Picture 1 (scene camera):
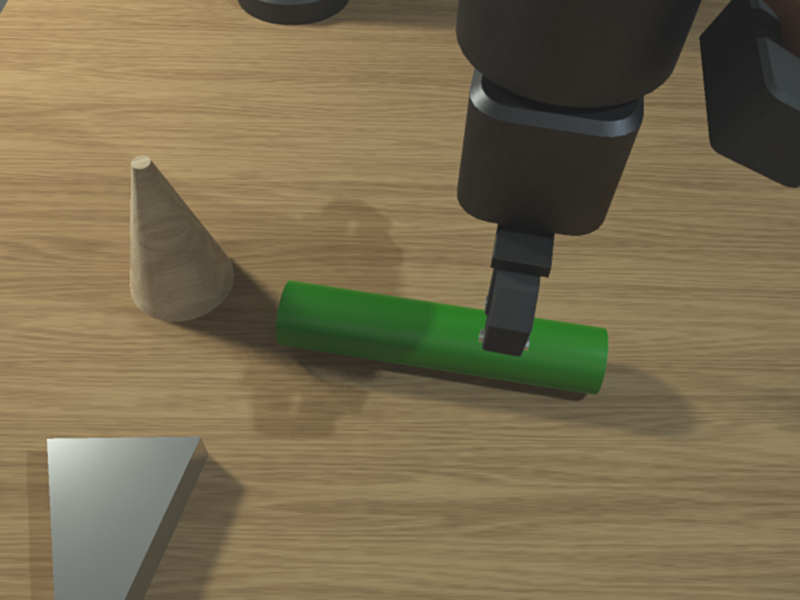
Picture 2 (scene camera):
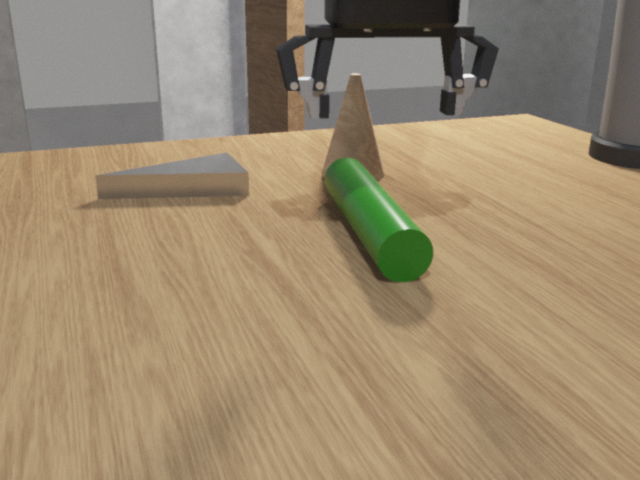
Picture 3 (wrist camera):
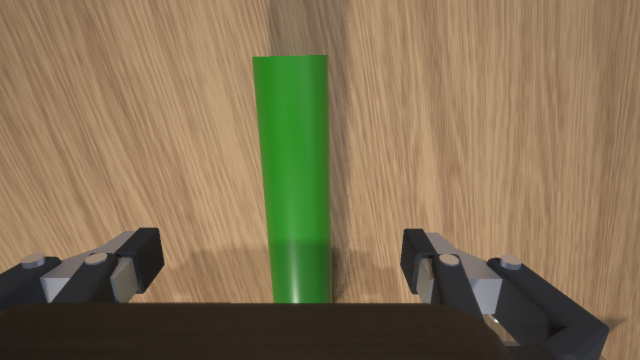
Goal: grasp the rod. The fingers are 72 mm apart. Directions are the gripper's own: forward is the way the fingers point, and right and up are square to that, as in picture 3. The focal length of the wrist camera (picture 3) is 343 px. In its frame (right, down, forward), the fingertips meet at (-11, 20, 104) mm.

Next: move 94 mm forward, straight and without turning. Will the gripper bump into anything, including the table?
Yes

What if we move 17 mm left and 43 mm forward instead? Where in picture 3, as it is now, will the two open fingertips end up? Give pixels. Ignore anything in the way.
(166, 192) and (338, 193)

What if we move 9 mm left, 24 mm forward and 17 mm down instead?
(171, 251) and (359, 252)

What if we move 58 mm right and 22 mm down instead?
(351, 307) and (571, 307)

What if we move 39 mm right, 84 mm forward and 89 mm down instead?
(304, 300) and (420, 301)

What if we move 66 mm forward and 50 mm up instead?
(210, 65) and (376, 66)
